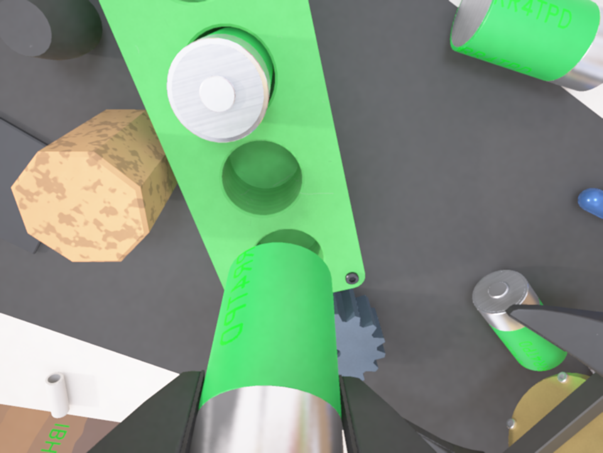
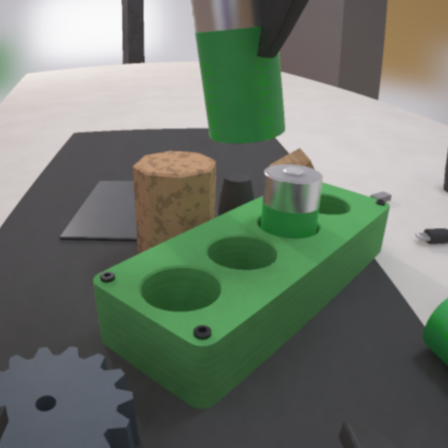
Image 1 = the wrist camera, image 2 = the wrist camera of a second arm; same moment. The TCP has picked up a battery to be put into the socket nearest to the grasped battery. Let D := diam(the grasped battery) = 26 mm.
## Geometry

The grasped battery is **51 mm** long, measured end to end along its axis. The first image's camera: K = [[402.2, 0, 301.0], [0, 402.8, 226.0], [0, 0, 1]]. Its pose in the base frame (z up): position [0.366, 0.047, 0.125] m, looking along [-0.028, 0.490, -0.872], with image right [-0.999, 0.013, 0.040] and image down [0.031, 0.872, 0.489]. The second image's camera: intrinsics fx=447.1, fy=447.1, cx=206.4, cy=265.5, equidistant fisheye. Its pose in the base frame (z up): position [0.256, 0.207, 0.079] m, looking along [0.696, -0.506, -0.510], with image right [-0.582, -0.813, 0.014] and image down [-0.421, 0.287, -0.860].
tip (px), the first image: (280, 281)
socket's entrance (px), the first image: (262, 180)
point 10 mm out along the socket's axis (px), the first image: (260, 192)
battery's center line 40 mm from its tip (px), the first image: (267, 447)
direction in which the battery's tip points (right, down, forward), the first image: [0.01, -0.61, 0.79]
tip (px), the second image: (247, 132)
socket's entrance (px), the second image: (242, 250)
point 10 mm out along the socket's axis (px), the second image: (243, 228)
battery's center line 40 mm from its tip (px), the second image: (234, 15)
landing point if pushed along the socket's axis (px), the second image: (240, 261)
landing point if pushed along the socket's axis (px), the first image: (281, 195)
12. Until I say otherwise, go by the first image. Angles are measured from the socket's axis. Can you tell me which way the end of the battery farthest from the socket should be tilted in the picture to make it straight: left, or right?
Right
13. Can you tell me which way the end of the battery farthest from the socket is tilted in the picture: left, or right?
Left
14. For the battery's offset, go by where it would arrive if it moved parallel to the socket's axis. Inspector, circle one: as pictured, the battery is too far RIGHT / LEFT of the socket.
Right
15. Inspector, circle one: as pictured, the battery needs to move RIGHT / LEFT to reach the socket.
Left
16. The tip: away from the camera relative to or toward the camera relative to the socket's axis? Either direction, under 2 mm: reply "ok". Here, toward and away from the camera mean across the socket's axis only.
away
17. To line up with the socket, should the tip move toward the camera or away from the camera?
toward
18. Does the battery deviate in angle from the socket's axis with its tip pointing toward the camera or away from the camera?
toward
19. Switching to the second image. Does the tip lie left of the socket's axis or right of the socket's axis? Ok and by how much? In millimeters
0 mm
